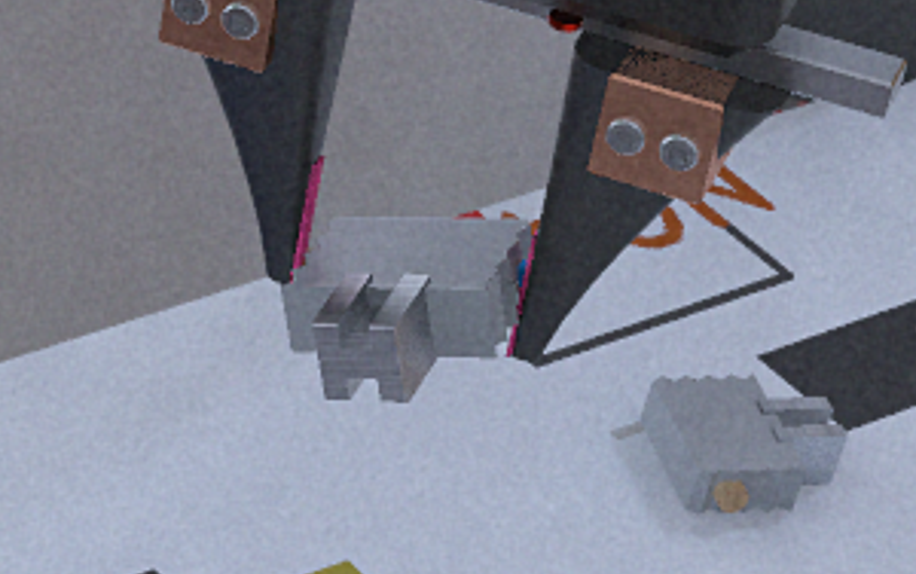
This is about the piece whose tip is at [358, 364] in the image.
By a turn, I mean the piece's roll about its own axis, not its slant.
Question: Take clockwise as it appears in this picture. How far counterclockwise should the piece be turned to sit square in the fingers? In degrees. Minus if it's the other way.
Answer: -19
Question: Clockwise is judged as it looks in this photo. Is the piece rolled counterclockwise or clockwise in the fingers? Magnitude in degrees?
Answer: counterclockwise, 19°
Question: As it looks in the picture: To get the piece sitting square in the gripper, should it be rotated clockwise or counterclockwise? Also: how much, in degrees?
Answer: clockwise, 19°
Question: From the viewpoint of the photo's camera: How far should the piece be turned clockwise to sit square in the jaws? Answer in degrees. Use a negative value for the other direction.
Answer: +19
